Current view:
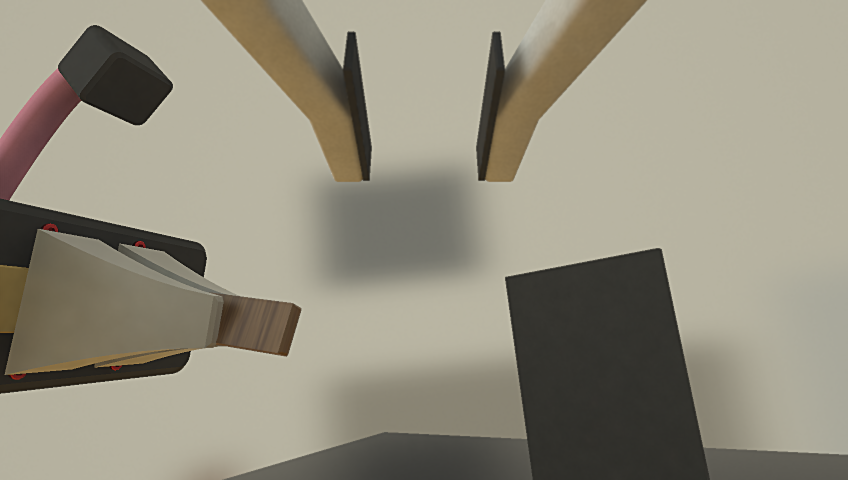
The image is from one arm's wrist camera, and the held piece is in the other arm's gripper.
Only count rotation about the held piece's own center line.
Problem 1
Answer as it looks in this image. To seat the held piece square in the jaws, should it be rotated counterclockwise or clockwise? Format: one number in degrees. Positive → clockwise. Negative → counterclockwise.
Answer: -15
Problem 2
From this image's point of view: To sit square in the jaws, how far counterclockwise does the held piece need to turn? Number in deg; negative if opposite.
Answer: 15
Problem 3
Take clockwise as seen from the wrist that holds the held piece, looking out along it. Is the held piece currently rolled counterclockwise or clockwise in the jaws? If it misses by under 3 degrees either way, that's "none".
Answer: Counterclockwise
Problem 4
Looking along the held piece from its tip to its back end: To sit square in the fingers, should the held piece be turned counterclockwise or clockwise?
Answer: Counterclockwise
